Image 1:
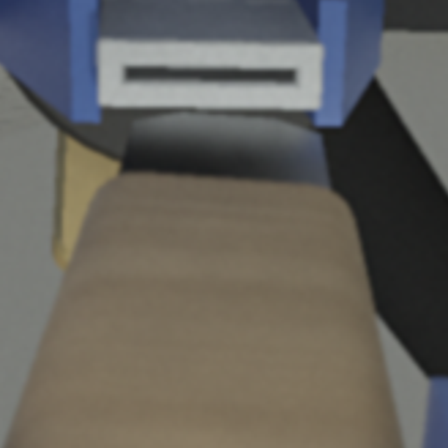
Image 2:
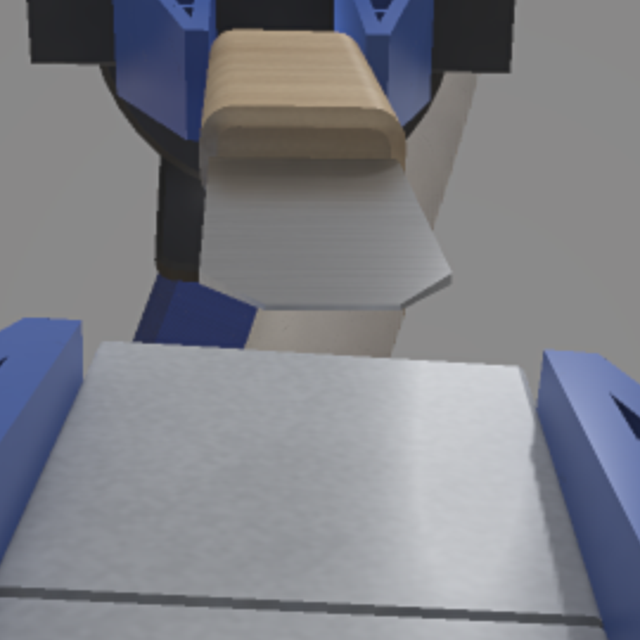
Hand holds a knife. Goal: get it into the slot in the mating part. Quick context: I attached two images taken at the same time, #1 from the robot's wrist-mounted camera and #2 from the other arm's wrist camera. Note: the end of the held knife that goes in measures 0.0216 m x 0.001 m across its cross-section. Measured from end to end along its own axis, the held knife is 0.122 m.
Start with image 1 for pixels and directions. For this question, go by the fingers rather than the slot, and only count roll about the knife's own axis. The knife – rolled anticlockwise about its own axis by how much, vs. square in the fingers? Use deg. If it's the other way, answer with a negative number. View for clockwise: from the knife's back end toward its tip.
0
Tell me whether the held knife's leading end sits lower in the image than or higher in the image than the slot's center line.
Lower
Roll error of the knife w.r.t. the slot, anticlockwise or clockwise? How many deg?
Clockwise, 2 degrees
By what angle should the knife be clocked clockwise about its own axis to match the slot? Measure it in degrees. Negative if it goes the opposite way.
-2
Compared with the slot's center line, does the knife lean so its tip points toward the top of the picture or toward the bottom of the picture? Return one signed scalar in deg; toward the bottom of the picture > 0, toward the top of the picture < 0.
+1
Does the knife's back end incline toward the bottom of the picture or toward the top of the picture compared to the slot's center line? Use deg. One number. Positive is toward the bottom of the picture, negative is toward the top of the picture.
-1
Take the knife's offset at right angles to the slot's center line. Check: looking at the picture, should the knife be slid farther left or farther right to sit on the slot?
Farther left
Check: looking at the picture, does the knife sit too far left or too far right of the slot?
Too far right
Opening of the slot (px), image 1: [211, 75]
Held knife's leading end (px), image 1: [228, 117]
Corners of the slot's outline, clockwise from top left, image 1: [123, 66], [297, 69], [296, 83], [124, 80]
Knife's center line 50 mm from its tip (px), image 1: [221, 230]
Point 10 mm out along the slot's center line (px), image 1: [214, 91]
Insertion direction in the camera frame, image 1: [-0.11, -0.42, 0.90]
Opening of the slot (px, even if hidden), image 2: [311, 409]
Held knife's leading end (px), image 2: [332, 307]
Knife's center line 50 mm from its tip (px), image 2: [305, 168]
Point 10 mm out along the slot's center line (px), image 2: [314, 357]
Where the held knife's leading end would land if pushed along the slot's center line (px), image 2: [330, 390]
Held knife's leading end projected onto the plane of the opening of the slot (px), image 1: [220, 86]
